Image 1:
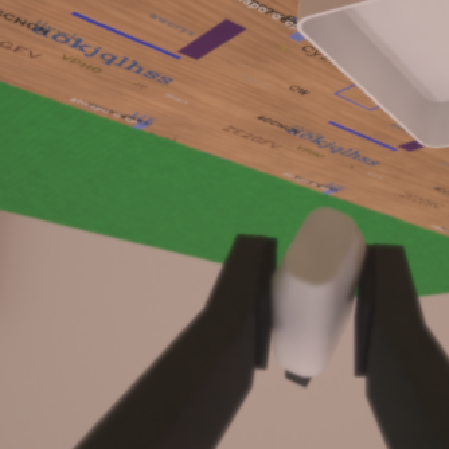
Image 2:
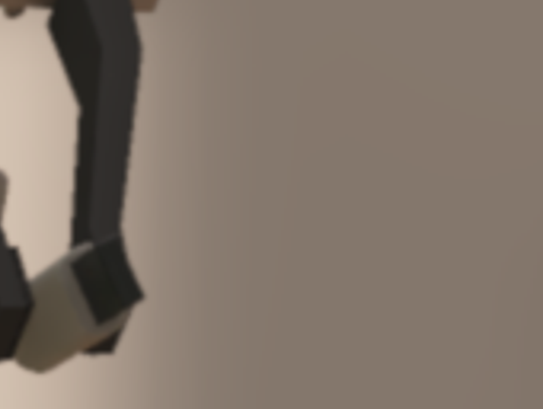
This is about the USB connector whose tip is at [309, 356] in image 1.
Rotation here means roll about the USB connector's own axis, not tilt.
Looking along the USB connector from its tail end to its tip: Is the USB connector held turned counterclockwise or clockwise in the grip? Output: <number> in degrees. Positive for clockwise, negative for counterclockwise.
22

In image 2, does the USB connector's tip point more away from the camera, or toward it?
toward

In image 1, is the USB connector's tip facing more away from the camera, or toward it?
away
